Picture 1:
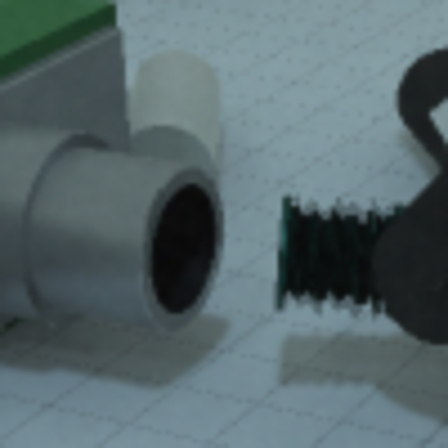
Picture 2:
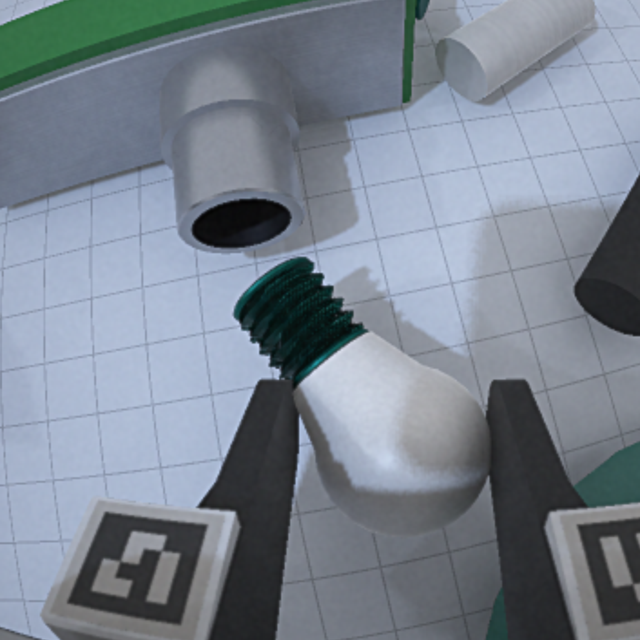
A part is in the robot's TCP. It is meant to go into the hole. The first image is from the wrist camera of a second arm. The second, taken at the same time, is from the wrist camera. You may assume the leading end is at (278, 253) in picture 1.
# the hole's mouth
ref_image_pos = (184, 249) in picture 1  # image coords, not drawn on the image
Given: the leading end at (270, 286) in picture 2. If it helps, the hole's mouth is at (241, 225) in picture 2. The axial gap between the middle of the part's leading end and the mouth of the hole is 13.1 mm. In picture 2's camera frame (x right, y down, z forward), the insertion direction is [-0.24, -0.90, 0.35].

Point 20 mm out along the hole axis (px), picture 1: (312, 271)
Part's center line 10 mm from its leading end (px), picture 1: (350, 258)
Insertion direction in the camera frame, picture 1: [-0.91, -0.19, 0.38]
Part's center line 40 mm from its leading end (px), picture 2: (422, 472)
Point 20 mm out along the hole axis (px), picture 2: (258, 329)
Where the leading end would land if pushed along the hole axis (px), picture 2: (259, 220)
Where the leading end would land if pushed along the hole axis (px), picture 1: (196, 238)
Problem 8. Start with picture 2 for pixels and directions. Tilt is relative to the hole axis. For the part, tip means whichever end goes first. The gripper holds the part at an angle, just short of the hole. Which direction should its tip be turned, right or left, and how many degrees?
Right, 26.6 degrees
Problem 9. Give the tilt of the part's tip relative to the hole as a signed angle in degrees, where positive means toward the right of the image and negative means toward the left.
-26.6°
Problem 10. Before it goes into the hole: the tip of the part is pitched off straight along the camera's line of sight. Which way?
Toward the lens
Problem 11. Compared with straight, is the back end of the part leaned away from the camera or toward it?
Away from the camera
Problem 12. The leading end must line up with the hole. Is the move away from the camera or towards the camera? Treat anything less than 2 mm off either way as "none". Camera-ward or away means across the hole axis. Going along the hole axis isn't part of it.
none
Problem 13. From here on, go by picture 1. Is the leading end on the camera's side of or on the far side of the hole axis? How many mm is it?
Far side, 3 mm
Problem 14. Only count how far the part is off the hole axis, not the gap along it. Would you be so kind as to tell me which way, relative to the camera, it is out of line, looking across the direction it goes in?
Away from the camera
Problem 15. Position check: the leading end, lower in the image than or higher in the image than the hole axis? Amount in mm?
Higher, 2 mm
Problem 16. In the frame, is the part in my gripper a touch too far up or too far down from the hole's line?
up
